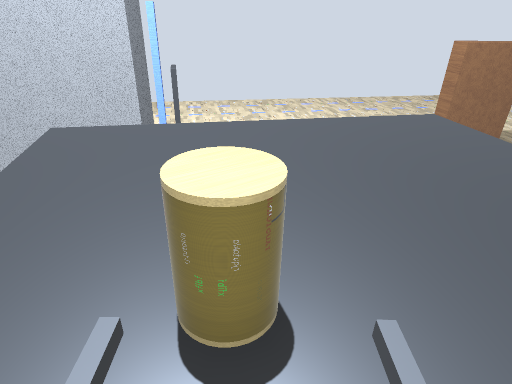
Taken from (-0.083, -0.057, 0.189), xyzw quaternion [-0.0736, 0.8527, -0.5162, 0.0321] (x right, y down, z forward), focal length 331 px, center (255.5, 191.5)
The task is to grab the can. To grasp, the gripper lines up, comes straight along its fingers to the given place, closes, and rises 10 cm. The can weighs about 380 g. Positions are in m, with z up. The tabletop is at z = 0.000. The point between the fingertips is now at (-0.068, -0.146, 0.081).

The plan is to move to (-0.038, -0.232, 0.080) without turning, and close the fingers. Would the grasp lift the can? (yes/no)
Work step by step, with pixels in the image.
Open fingertips: (148, 209) and (305, 212)
Their height above the table: 0.080 m
Way in: clear.
The fingers overlap it by 0.038 m from their tips.
Width at the pads: 0.073 m
Once gripped, the pads press on it head-on.
Weight: about 380 g
Center of mass: (226, 243)
The pads can hold that.
Answer: yes
